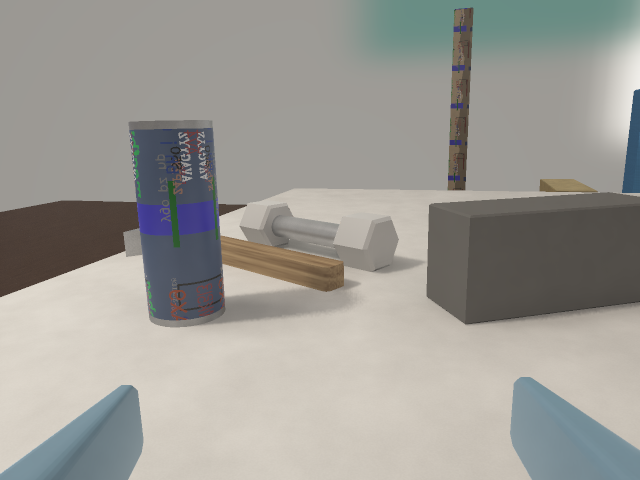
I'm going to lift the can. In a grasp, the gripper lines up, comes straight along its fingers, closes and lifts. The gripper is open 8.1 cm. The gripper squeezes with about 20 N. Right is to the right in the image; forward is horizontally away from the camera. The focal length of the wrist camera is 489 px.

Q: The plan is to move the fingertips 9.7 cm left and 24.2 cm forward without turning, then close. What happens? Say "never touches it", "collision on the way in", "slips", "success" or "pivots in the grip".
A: success

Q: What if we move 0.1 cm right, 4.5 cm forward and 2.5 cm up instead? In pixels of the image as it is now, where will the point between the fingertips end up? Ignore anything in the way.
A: (325, 250)

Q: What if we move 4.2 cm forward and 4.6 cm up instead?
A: (321, 181)

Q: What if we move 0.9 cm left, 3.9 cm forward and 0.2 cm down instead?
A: (294, 344)

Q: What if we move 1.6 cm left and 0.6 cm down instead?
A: (253, 439)

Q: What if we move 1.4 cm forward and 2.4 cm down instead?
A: (327, 463)

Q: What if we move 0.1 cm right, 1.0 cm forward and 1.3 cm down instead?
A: (329, 437)

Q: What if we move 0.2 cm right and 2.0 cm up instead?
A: (331, 327)
